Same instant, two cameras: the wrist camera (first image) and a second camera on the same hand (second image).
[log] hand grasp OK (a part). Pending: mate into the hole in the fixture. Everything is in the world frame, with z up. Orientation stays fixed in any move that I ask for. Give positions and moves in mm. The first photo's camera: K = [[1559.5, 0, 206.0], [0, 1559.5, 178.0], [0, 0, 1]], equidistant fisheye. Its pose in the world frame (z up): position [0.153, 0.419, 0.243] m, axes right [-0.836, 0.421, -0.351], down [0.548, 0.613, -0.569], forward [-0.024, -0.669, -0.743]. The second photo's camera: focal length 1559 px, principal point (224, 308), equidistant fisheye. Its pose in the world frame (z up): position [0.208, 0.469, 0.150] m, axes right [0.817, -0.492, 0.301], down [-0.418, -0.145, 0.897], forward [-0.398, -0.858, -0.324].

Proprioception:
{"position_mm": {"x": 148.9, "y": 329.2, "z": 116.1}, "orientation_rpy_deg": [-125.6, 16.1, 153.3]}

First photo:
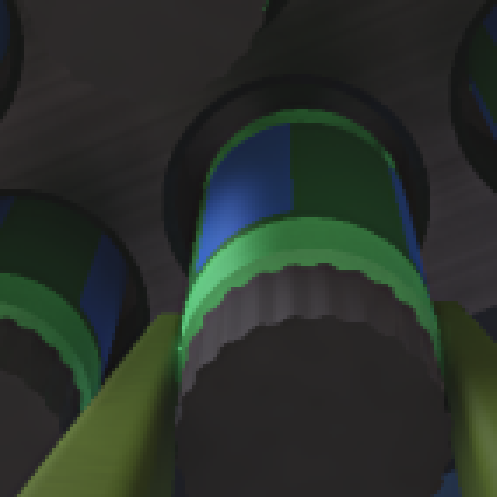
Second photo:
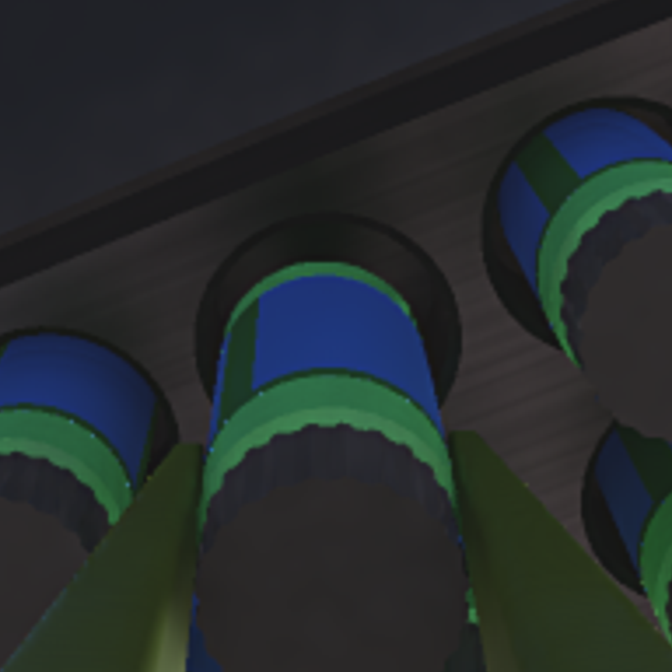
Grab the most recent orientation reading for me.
[-125.6, 16.1, 153.3]

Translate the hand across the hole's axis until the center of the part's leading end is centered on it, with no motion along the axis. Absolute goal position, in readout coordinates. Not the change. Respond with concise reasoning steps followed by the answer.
Now at {"x": 148.9, "y": 329.2, "z": 116.1}
Move by {"x": 1.1, "y": 0.0, "z": -0.4}
x: 148.9 + 1.1 = 150.0
y: 329.2 + 0.0 = 329.2
z: 116.1 - 0.4 = 115.7
Final answer: {"x": 150.0, "y": 329.2, "z": 115.7}

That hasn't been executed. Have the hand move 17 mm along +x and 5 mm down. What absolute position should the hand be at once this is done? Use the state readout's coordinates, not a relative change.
{"x": 165.9, "y": 329.2, "z": 111.1}
